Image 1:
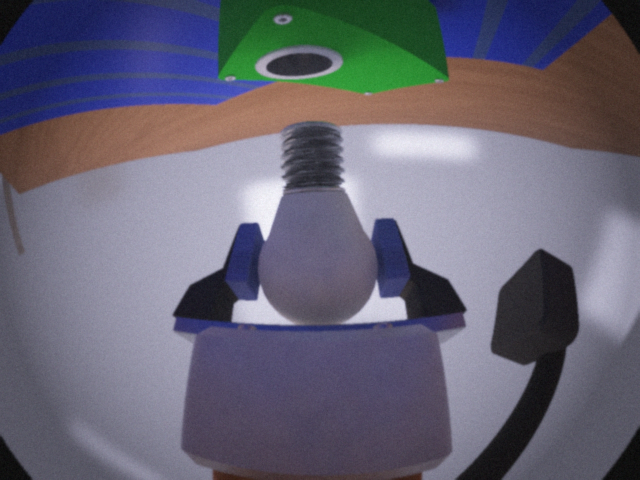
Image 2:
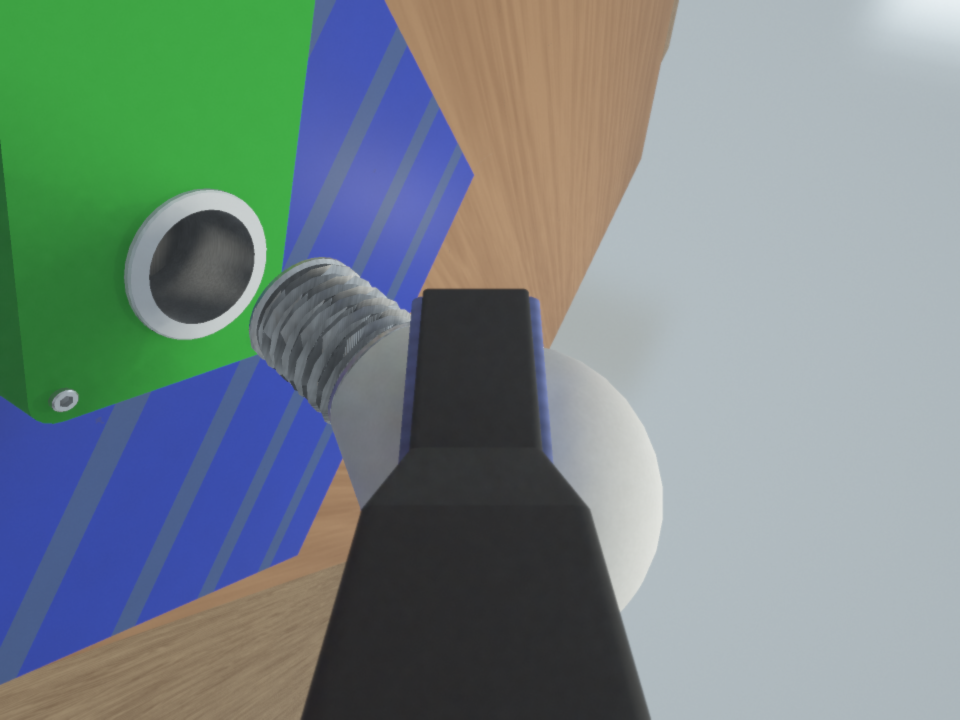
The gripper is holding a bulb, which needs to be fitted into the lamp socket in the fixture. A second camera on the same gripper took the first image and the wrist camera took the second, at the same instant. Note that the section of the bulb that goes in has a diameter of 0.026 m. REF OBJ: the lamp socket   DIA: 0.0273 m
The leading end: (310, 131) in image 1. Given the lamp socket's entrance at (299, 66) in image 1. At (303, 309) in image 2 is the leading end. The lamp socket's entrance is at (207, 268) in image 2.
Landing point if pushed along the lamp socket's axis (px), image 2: (201, 260)
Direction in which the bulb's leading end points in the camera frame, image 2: [-0.74, -0.57, 0.37]
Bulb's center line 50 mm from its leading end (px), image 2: (482, 465)
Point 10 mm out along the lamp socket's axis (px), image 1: (300, 87)
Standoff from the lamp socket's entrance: 29.4 mm

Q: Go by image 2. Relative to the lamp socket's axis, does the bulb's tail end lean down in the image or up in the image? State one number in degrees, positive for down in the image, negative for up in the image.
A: 13

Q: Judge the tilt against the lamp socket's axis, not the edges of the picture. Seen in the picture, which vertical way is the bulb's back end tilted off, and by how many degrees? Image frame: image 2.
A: Down, 13°

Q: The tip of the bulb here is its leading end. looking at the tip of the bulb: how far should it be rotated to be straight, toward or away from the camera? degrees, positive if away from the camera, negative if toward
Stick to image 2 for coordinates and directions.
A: -5°
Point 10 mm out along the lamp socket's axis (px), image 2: (239, 284)
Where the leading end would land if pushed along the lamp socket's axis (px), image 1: (306, 65)
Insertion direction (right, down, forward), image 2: [-0.87, -0.40, 0.27]

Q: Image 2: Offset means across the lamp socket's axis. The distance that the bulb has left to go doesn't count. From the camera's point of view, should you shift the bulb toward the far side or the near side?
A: The far side

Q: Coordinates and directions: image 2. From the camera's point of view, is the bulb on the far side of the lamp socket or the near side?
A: The near side
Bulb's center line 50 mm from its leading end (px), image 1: (317, 255)

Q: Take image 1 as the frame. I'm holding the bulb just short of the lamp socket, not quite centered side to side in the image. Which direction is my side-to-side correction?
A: Leftward.
